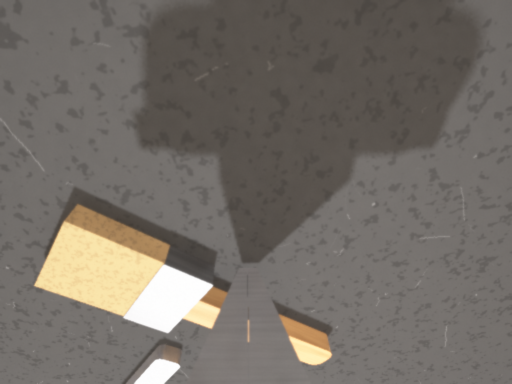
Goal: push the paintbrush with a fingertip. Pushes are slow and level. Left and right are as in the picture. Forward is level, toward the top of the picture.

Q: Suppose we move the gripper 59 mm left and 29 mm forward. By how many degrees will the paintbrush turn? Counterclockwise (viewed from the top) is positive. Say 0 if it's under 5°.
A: 0

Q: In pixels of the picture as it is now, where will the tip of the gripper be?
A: (115, 231)
